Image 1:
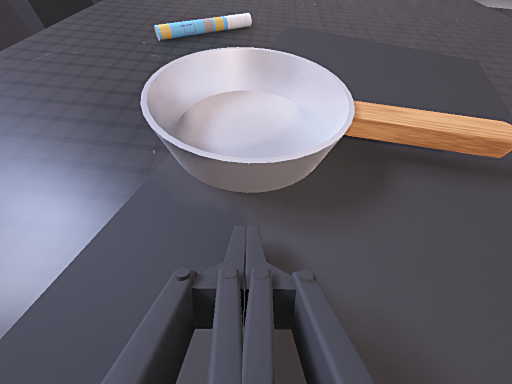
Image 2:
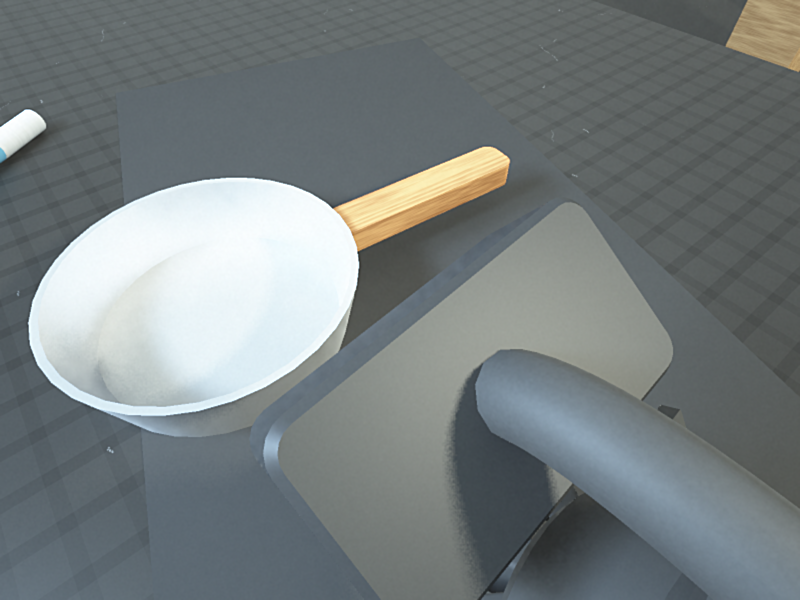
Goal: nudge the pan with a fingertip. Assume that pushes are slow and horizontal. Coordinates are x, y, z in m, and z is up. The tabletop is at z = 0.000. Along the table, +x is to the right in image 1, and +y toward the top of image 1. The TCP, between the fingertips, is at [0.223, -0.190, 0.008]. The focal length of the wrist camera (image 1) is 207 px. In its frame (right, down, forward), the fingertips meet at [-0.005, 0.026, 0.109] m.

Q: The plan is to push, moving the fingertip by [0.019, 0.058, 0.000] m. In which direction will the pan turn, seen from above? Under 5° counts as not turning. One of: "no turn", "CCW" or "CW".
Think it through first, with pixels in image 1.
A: The push goes from [246, 240] to [275, 162].
In image 1, it goes mostly up.
The center of mass is at [260, 120]. Projected to the push's height, it's at [259, 125].
The push's line passes right of the center of mass.
Pushing up, right of the center of mass, turns it counterclockwise.
Answer: CCW

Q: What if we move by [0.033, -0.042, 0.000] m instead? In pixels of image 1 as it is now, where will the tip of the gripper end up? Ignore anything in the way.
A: [322, 338]
